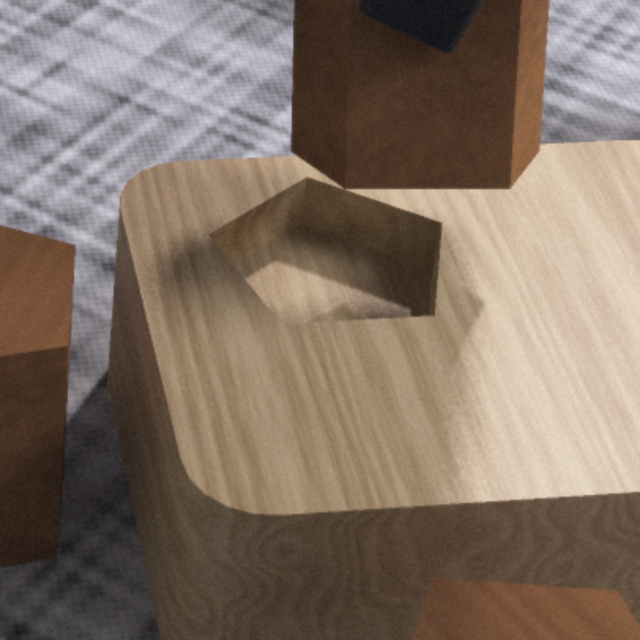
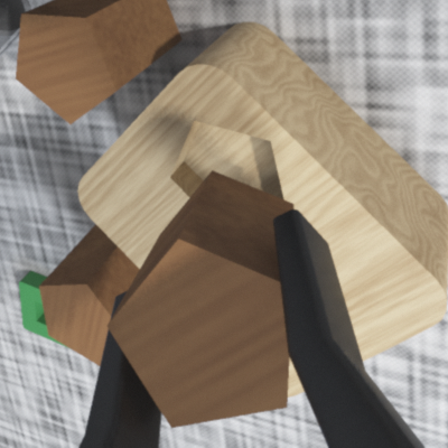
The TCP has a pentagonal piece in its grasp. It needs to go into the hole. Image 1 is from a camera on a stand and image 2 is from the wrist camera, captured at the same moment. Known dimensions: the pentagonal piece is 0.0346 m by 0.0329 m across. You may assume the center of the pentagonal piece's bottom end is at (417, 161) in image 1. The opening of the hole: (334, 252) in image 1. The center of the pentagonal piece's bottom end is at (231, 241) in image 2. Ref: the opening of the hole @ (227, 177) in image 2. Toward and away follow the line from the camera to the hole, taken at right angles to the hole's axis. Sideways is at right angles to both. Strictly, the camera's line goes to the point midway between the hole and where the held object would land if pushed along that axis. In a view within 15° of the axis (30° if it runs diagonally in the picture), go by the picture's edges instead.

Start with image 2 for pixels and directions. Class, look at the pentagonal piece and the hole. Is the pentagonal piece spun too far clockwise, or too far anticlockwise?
clockwise
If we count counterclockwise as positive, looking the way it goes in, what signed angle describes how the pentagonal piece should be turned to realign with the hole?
12°
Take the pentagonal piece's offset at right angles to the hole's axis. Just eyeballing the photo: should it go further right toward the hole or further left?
It should go further left.
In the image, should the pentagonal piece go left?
Yes
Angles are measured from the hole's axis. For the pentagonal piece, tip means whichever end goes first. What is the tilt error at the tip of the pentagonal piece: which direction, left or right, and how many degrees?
Left, 5°
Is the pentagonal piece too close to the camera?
No.
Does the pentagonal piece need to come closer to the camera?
Yes.
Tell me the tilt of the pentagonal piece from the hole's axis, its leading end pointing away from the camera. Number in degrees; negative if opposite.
21
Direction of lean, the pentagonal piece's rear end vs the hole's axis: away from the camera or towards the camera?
Towards
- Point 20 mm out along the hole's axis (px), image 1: (353, 138)
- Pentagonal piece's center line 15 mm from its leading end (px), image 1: (422, 54)
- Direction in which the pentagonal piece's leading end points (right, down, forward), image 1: [0.03, 0.94, 0.35]
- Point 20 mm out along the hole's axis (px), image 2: (197, 222)
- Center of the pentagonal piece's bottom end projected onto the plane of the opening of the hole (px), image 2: (252, 203)
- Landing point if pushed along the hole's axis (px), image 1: (400, 250)
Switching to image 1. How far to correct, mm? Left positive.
9.1 mm
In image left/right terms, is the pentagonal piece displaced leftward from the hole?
No
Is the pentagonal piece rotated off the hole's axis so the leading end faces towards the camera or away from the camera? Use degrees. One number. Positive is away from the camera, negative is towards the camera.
-21
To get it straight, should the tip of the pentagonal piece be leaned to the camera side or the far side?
Lean it 21° to the far side.
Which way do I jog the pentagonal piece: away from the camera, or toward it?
toward
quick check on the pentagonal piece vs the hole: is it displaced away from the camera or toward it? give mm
away from the camera, 3.0 mm
